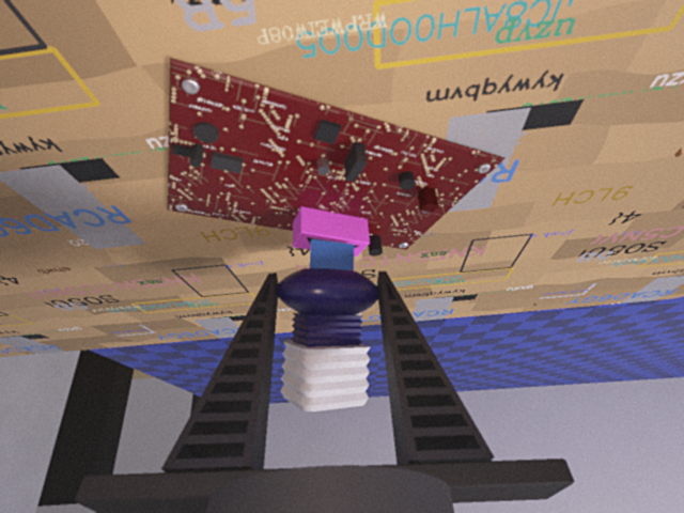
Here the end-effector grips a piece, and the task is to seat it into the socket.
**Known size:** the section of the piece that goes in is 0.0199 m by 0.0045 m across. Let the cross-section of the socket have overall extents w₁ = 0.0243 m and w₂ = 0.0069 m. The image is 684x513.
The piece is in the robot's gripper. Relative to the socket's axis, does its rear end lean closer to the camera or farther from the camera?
Farther
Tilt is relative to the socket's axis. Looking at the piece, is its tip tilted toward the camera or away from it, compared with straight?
toward
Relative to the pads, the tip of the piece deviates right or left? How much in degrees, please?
Right, 3.5°
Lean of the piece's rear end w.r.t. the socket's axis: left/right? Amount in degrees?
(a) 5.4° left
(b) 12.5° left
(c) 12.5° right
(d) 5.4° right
a
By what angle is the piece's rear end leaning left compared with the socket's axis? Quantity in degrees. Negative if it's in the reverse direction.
5.4
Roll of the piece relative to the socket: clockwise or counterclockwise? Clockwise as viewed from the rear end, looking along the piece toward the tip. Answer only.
Clockwise
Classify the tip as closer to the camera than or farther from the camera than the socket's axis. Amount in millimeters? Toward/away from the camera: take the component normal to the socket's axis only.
Closer, 6 mm
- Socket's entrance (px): (331, 245)
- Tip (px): (330, 242)
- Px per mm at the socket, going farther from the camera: 1.2
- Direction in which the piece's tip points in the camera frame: [0.04, -0.99, 0.10]
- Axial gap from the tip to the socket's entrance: 2 mm
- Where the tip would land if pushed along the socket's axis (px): (330, 238)
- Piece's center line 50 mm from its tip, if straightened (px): (336, 367)
